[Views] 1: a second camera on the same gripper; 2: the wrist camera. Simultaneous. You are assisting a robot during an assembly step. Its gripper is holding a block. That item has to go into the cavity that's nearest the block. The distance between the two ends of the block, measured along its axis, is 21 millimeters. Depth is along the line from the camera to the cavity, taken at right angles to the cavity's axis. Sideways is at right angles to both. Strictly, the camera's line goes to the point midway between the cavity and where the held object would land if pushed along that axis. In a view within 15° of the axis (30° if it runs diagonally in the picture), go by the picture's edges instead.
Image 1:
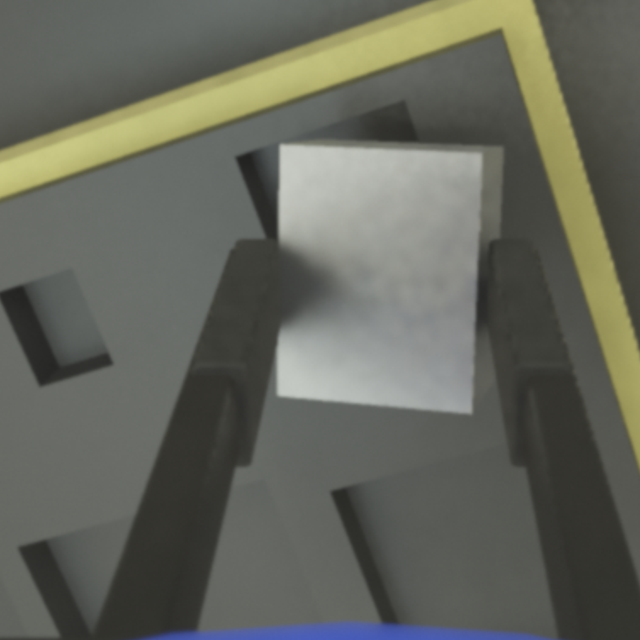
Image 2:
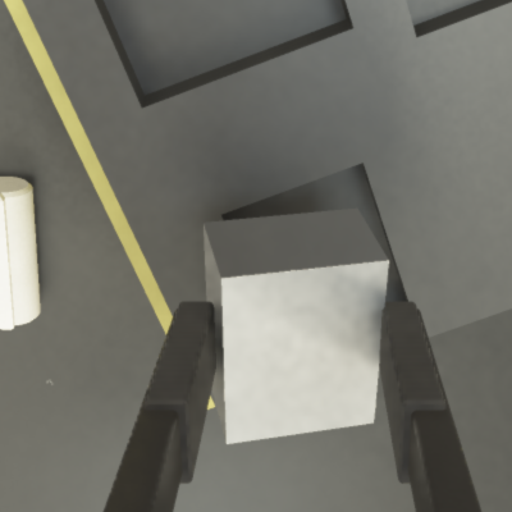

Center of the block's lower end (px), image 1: (406, 260)
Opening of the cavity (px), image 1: (357, 234)
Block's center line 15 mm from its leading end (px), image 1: (385, 273)
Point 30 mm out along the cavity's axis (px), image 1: (333, 284)
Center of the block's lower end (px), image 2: (280, 298)
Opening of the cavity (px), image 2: (321, 270)
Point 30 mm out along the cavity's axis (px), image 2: (338, 331)
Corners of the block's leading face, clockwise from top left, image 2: (203, 222), (357, 207), (347, 363), (210, 381)
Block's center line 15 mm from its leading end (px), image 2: (297, 339)
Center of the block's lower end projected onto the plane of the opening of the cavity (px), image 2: (276, 270)
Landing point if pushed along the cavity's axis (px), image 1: (413, 238)
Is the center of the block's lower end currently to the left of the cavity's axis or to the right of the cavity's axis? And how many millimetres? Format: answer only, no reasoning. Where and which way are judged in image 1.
Right, 9.8 mm
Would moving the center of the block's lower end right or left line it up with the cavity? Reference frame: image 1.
Left
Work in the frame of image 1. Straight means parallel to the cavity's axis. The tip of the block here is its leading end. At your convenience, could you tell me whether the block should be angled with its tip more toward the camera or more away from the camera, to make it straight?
Toward
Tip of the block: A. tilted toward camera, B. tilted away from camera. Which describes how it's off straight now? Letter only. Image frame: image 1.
B
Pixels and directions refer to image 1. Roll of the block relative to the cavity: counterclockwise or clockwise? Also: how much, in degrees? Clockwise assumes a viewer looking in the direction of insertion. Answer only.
Clockwise, 19.4 degrees
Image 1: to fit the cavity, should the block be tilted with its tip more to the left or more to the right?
left
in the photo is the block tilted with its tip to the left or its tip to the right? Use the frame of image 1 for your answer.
right
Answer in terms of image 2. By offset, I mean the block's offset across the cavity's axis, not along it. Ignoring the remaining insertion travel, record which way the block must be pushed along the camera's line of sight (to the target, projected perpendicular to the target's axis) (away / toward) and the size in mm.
Away, 2.3 mm
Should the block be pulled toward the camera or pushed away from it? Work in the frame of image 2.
pushed
